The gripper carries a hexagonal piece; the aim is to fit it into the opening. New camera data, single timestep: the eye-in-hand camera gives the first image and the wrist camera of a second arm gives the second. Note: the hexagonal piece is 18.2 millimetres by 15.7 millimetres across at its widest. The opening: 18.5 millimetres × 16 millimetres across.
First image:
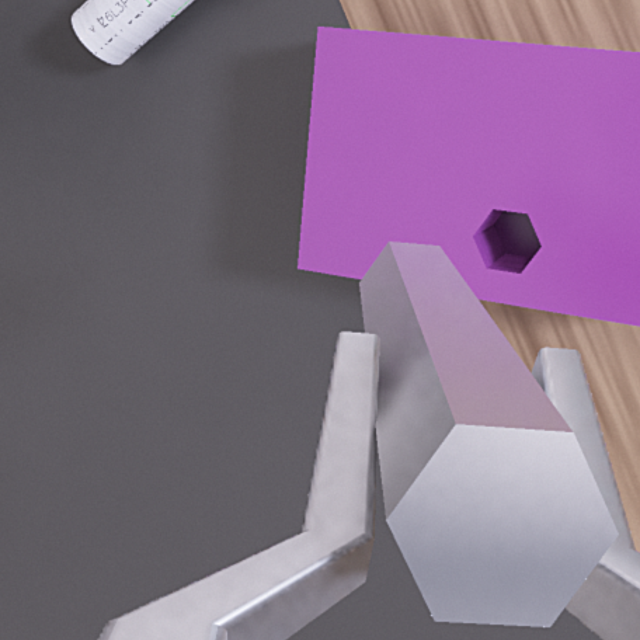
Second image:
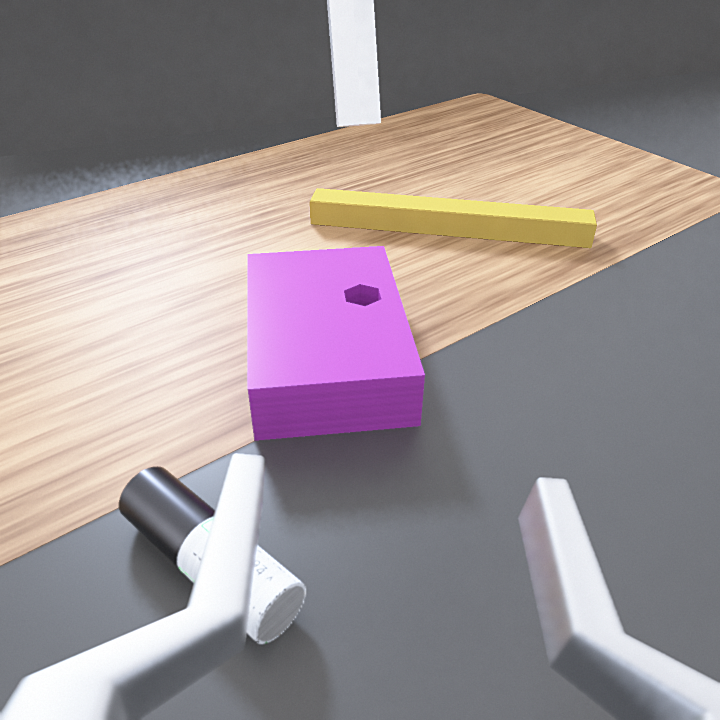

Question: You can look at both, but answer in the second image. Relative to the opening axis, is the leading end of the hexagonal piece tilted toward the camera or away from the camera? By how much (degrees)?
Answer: toward, 21°
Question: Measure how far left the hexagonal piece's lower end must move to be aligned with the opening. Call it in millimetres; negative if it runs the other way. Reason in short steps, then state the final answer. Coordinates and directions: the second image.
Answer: Leading end at (358, 125), opening at (362, 294)
Gap along the axis ≈ 78.3 mm
Pushed straight in, it lands at (357, 298)
Its miss has a component of 4.5 px left
Scale that way ≈ 2.22 px/mm
Offset = 4.5 / 2.22 = 2.0 mm
=> -2.0
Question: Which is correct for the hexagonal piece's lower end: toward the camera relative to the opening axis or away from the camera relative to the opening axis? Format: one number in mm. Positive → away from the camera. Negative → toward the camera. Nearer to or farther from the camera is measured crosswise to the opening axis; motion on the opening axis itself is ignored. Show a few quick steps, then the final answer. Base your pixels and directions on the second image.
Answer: The second image: leading end at (358, 125), opening at (362, 294)
The first image: leading end at (409, 287), opening at (506, 241)
Let g be the gap along the axis, d the offset away from the second image's camera, and s the offset to the right in the second image
s ≈ -2.0 mm
In the second image it looks 63.9 mm out along the axis: 0.84 g + 0.55 d = 63.9
In the first image it looks -3.5 mm across the axis (down is positive): 0.78 d + 0.63 s = -3.5
Solving: g = 78.0 mm, d = -2.9 mm
=> -2.9
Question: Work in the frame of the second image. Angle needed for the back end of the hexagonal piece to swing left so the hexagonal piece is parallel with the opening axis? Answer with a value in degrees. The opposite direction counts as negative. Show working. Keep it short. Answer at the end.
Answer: Leading end at (358, 125)
30 mm back along its center line: (352, 38)
If it were straight, that would be at (359, 39)
The difference has a component of 6.7 px left
At about 2.8 px/mm, that's 6.7 / 2.8 = 2.4 mm
Its back end leans asin(2.4 / 30) = 5° that way, so its leading end points right
=> -5
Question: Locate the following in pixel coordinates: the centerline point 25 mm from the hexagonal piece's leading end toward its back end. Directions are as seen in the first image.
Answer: (423, 320)
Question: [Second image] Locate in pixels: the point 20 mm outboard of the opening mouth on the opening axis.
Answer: (362, 256)
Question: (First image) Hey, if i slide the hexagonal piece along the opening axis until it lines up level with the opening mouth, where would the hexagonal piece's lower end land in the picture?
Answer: (498, 231)
